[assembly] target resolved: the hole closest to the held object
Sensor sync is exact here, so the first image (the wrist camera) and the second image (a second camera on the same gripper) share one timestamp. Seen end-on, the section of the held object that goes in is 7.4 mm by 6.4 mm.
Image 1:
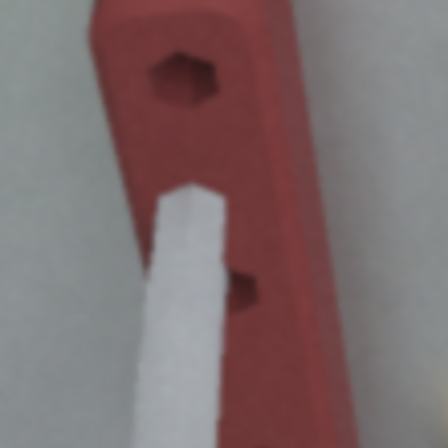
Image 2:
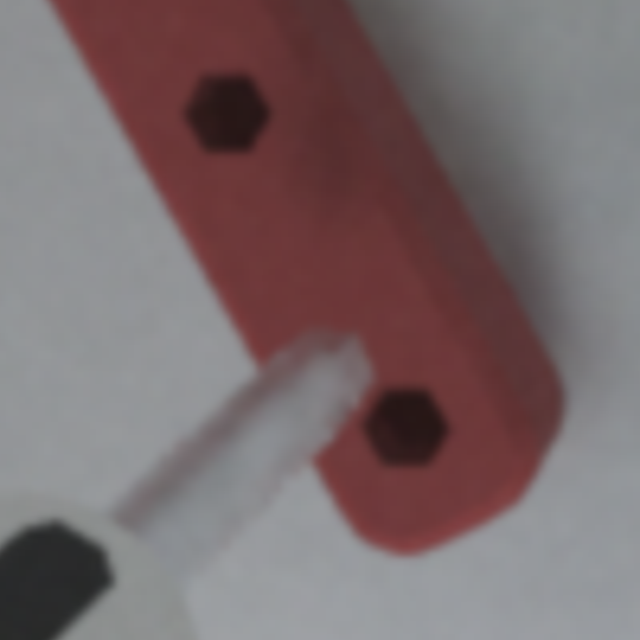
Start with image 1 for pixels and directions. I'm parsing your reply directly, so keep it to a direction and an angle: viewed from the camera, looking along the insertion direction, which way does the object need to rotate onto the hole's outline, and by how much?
counterclockwise 6.7°
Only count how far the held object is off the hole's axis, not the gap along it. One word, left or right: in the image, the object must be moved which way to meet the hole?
left
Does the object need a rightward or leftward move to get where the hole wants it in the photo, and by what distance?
Leftward, 2 mm
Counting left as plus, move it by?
2 mm
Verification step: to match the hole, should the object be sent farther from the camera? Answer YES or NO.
NO
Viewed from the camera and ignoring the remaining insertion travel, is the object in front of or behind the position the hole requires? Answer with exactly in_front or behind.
behind
